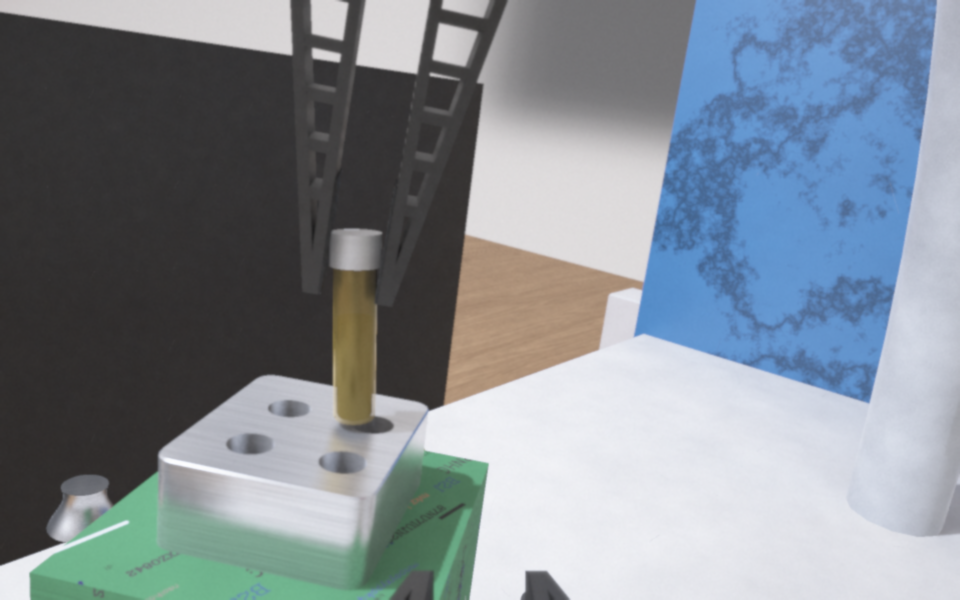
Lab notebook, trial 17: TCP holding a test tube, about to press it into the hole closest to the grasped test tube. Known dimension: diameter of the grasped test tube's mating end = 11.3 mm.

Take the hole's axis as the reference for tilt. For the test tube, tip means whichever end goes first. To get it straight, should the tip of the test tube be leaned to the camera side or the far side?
Lean it 3° to the far side.

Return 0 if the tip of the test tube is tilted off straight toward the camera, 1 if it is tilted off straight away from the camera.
0

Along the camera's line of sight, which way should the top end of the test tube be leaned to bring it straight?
Toward the camera

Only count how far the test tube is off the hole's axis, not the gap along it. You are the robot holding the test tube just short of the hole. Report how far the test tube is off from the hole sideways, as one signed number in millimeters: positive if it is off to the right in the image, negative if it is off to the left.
-5.1 mm

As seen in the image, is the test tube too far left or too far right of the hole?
Too far left

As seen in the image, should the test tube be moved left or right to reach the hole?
Right

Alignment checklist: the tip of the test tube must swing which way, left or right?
left

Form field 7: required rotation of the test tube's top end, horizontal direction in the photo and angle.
Right, 5°

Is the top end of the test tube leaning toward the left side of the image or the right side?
Left side

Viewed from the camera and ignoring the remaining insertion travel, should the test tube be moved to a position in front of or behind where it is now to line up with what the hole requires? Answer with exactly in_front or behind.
behind

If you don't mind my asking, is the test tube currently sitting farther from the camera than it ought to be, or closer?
closer
